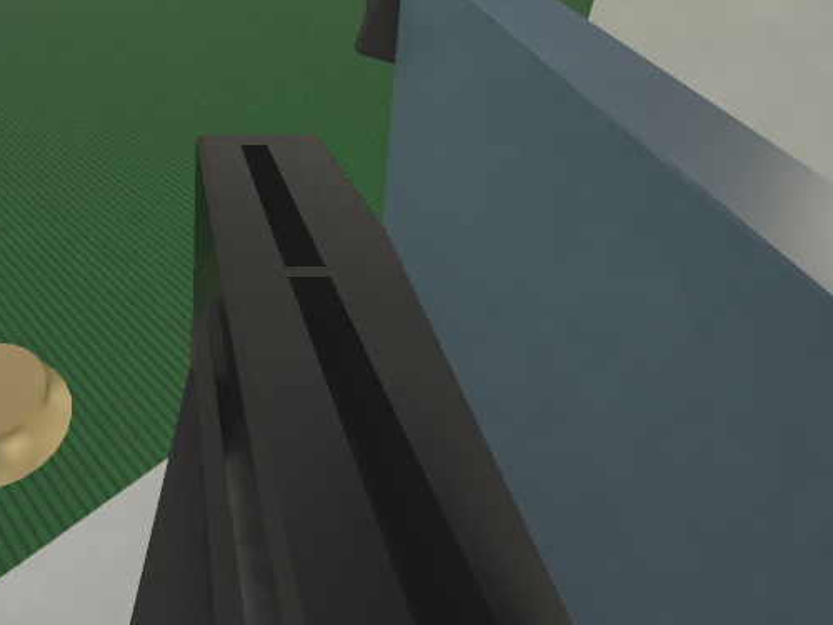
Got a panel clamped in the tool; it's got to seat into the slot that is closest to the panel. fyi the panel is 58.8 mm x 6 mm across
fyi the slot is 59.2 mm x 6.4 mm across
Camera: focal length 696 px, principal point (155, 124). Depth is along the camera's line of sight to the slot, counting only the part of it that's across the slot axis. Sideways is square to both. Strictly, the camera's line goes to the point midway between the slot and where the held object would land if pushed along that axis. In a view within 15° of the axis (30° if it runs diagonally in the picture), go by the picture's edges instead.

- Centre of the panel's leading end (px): (509, 420)
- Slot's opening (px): (365, 409)
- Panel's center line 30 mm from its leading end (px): (575, 143)
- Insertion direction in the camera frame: [0.00, 0.96, 0.29]
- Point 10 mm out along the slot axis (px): (373, 331)
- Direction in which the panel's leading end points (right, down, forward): [0.10, 0.86, 0.50]
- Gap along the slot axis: 8.4 mm
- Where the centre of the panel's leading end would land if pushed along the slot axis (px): (496, 494)
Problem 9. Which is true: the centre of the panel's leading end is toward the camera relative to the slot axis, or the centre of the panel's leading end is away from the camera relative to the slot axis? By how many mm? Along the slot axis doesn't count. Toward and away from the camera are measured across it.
Toward, 6.8 mm
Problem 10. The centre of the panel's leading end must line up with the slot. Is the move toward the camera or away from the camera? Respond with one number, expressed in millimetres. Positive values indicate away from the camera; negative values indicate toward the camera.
6.8
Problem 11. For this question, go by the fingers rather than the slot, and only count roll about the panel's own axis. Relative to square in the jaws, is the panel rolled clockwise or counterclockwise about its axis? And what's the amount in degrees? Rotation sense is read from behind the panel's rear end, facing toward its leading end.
Clockwise, 1°
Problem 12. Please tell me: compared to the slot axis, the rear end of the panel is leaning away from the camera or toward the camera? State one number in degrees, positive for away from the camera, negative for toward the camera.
-14
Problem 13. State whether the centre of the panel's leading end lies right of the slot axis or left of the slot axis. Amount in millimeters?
Right, 13.3 mm
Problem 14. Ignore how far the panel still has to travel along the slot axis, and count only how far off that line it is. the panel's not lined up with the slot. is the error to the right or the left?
to the right
